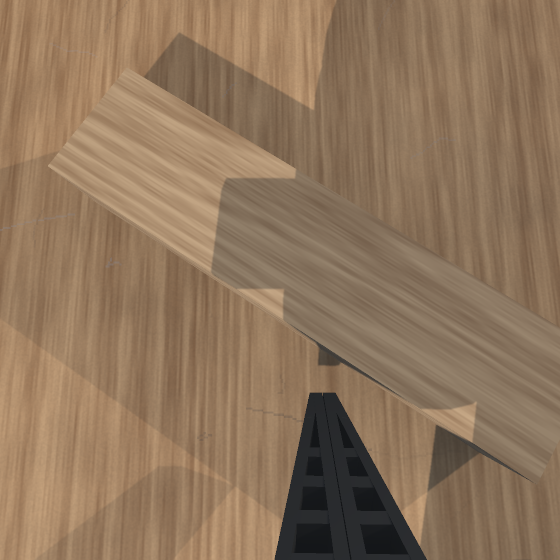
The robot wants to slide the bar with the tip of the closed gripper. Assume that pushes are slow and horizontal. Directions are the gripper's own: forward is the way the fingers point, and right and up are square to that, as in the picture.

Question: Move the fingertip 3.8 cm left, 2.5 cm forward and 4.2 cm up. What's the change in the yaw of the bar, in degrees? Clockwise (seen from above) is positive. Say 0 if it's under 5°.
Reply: 8

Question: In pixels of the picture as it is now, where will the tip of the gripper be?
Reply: (185, 234)
